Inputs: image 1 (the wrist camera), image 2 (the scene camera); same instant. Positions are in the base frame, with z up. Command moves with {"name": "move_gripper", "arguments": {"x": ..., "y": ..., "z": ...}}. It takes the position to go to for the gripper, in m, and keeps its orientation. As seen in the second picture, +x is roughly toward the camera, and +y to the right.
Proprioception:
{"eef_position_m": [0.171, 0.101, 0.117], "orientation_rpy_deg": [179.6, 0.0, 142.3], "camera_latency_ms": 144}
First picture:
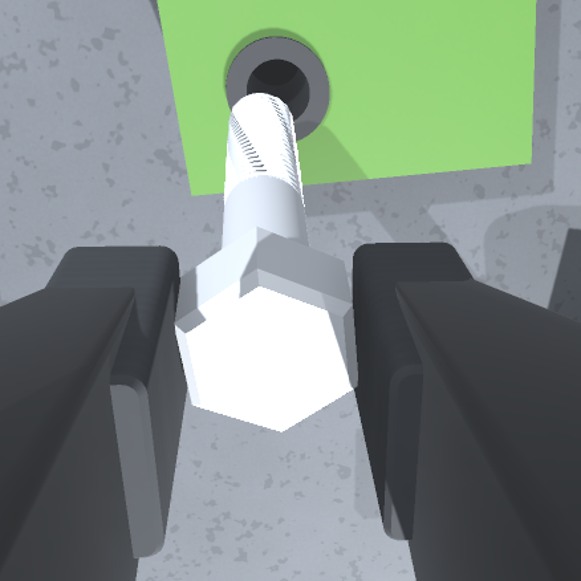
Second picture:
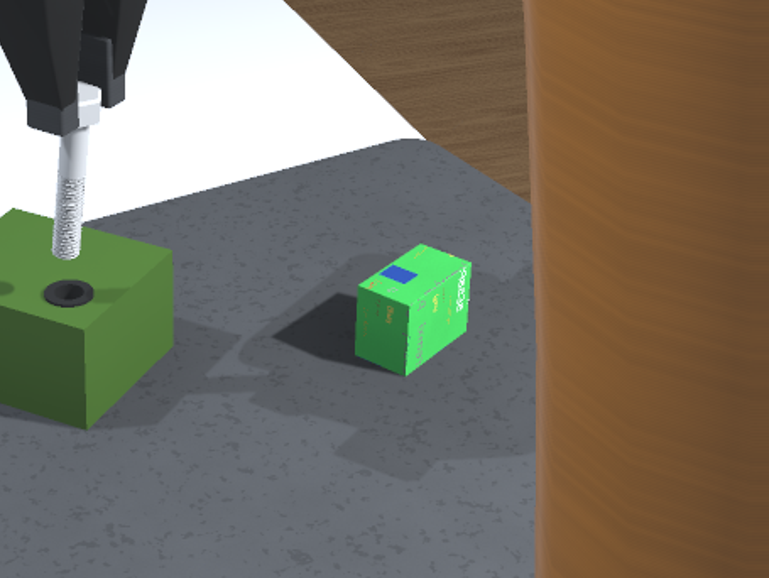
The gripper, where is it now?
[0.171, 0.101, 0.117]

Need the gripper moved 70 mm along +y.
{"name": "move_gripper", "arguments": {"x": 0.171, "y": 0.171, "z": 0.117}}

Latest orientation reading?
[179.6, 0.0, 142.3]

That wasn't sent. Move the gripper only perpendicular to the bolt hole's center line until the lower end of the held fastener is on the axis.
{"name": "move_gripper", "arguments": {"x": 0.168, "y": 0.102, "z": 0.117}}
